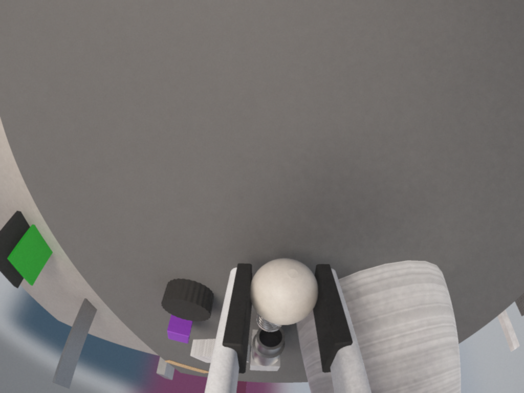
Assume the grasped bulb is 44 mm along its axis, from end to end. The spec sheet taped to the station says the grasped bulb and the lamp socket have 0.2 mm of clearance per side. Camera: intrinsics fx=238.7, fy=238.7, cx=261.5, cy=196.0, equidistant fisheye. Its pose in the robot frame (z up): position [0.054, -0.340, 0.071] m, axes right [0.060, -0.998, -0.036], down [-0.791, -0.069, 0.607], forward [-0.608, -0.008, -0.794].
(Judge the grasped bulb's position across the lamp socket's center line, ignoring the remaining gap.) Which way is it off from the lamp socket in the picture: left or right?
Left
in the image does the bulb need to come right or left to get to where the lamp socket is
right
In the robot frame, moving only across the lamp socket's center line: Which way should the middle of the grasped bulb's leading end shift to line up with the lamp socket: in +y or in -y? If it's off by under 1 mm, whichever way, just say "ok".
-y
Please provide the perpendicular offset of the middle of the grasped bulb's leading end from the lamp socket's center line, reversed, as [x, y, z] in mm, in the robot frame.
[0.0, -3.5, -2.5]
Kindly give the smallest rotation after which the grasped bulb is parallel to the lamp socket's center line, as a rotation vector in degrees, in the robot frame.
[0, 0, 6]
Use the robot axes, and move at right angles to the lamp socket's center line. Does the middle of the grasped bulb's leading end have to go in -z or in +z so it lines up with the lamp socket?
-z
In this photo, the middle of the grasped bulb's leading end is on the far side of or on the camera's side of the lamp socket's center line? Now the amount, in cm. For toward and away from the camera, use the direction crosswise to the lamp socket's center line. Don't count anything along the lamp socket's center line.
camera's side, 0.32 cm
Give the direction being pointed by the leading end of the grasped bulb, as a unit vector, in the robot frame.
[-0.99, 0.10, 0.00]
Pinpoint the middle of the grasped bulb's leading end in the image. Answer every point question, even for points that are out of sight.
(269, 320)
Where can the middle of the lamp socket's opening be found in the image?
(270, 336)
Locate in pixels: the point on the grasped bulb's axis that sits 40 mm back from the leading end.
(290, 279)
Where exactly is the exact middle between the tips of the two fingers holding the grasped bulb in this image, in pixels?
(283, 281)
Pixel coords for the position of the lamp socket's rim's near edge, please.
(268, 346)
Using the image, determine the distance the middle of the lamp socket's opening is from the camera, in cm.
15.7 cm
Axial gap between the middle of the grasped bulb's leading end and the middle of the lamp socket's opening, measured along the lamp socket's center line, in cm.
3.37 cm
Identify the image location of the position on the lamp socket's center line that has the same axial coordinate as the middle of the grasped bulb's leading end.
(276, 315)
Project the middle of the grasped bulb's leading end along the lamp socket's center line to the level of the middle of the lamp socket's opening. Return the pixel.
(264, 340)
